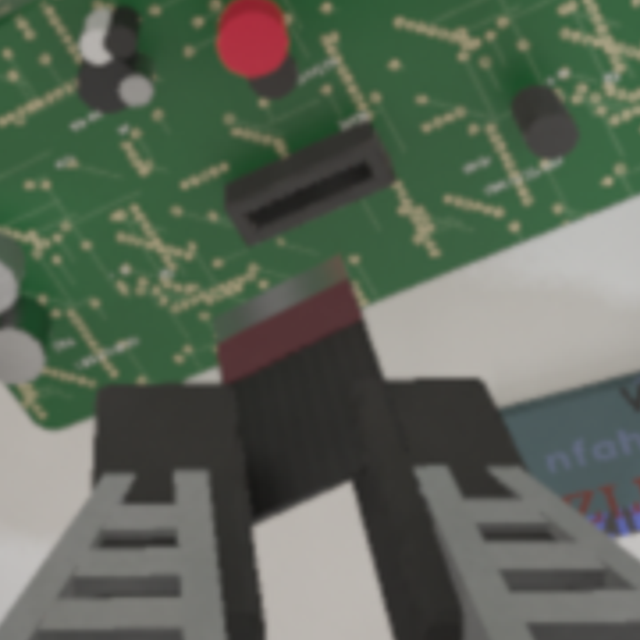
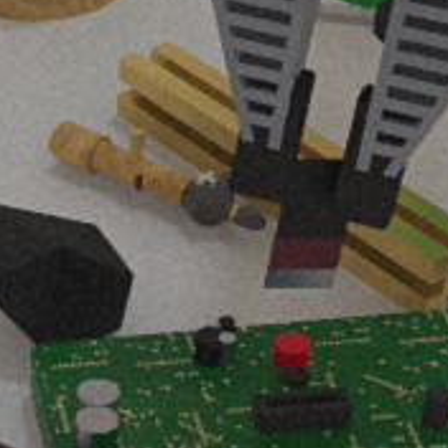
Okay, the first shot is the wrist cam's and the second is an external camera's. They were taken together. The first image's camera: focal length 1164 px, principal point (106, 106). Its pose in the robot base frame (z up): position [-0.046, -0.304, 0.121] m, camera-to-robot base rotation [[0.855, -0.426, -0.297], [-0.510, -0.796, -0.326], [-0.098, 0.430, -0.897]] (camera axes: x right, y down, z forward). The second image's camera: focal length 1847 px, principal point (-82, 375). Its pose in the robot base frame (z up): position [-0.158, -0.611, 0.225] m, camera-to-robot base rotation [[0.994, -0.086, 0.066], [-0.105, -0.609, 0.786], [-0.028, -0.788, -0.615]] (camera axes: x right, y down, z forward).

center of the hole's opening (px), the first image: (309, 196)
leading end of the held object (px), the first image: (278, 290)
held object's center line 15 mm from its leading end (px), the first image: (302, 394)
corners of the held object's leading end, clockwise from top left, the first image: (212, 318), (340, 253), (345, 261), (217, 326)
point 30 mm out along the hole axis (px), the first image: (331, 386)
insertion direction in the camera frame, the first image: [0.10, -0.43, 0.90]
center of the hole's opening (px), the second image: (303, 399)
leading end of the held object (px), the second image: (297, 287)
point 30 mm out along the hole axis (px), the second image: (321, 262)
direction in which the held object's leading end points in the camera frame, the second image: [-0.08, 0.81, 0.58]
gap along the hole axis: 22 mm
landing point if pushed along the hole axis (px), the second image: (286, 384)
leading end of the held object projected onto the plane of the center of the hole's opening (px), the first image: (270, 168)
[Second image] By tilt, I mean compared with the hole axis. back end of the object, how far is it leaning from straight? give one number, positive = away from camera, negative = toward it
+4°
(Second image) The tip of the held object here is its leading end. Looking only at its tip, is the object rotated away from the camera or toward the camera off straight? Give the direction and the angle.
Toward the camera, 4°
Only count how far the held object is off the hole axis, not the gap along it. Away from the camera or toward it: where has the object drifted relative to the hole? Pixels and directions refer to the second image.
Away from it
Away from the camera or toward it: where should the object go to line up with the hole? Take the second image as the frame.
Toward it
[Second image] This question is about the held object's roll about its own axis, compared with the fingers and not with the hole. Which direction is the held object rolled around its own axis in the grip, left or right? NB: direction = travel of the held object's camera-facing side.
right
